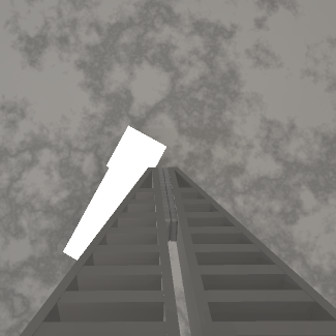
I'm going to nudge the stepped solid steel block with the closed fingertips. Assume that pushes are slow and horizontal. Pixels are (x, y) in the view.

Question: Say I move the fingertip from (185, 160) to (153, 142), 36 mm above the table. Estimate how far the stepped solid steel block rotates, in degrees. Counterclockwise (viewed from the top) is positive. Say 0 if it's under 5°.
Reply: 17

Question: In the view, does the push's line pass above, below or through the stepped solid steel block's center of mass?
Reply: Above it

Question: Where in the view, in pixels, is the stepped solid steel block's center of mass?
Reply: (126, 173)

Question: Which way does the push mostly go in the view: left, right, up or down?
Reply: left
